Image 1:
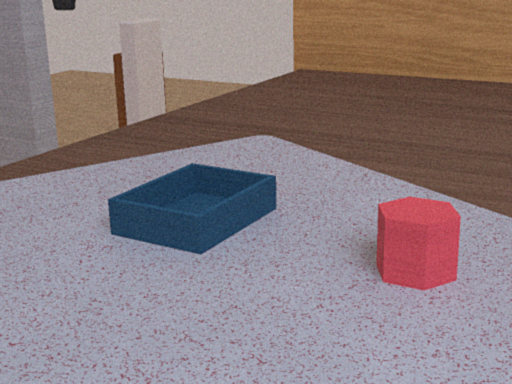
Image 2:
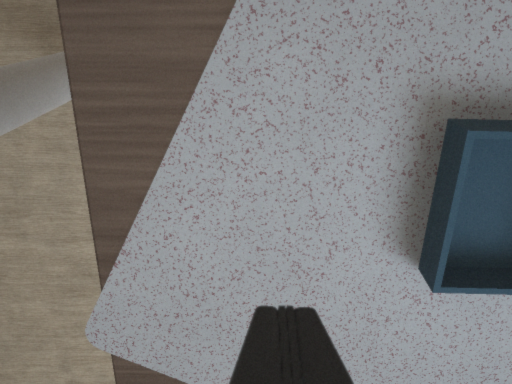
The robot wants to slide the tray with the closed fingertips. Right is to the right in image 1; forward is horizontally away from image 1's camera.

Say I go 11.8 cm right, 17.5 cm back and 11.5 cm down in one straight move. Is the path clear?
Yes.
